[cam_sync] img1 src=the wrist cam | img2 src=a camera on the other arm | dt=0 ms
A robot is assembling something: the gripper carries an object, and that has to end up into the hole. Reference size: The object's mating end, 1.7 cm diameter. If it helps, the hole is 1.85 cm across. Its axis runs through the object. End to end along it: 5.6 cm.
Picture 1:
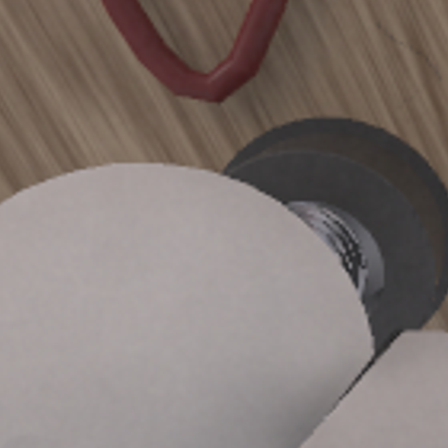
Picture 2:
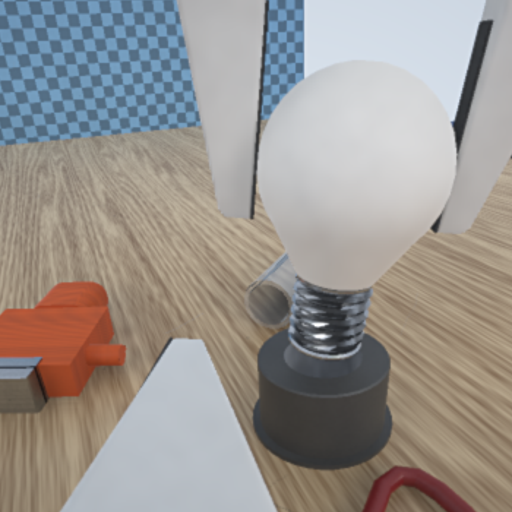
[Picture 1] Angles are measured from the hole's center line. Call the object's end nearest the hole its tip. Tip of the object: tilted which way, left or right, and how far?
6.8° to the right
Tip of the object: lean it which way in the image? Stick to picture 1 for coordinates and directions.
Left
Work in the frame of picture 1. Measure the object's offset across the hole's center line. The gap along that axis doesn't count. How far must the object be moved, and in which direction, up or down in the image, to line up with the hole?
2 mm down
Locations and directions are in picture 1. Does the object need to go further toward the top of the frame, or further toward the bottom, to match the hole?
Further toward the bottom
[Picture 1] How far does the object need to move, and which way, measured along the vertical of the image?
2 mm toward the bottom
